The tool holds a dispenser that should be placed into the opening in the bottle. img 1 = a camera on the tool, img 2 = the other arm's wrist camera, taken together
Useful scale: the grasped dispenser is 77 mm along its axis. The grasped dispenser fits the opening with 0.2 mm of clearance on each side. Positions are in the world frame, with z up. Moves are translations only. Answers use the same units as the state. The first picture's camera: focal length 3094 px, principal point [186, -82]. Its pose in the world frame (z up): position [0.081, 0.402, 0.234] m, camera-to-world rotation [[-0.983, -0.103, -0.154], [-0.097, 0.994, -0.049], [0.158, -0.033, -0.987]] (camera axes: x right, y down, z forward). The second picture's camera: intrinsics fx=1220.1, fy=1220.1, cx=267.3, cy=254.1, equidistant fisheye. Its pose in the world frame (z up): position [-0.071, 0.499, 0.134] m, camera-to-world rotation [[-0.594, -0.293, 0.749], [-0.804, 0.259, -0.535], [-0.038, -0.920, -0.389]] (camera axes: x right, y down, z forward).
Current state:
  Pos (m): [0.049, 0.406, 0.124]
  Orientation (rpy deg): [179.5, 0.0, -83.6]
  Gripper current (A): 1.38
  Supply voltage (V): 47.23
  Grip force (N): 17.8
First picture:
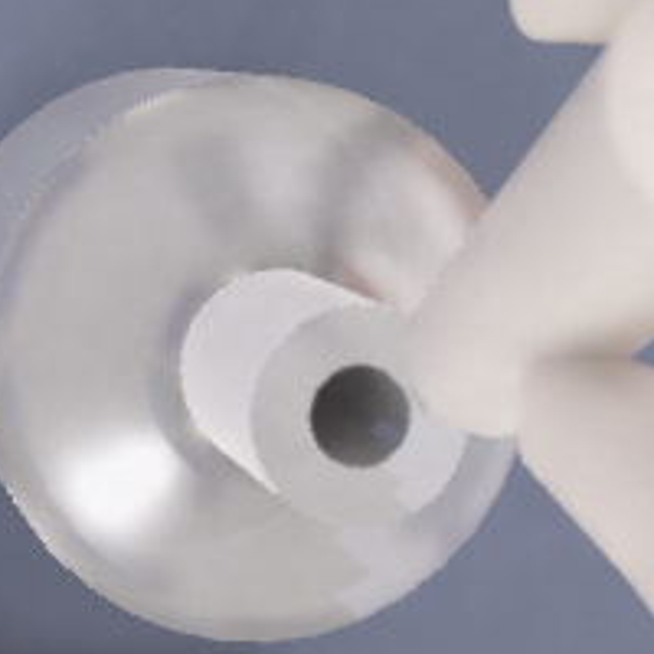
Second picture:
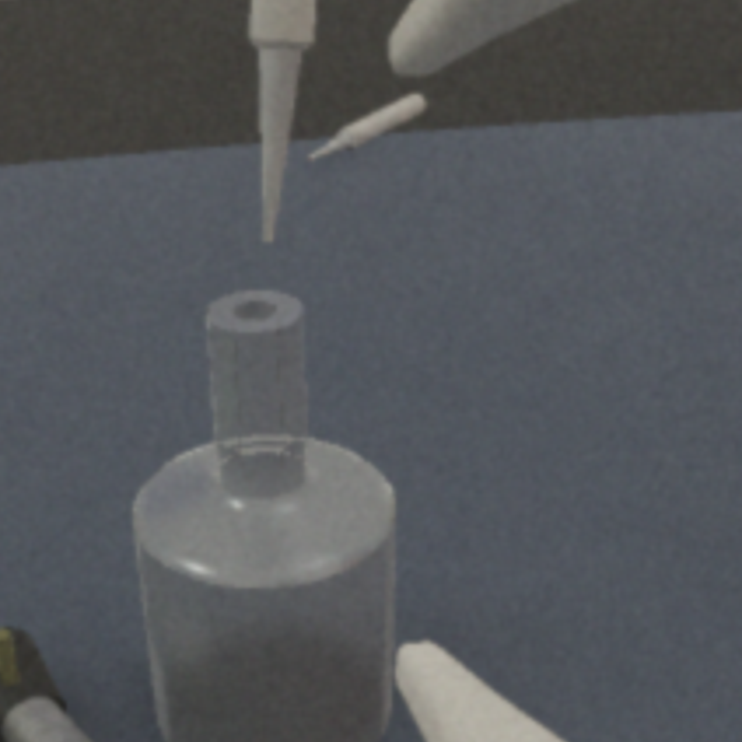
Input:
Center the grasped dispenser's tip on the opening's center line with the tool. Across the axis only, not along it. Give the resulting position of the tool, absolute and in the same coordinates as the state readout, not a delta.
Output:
[0.050, 0.408, 0.124]
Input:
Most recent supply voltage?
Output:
47.23 V
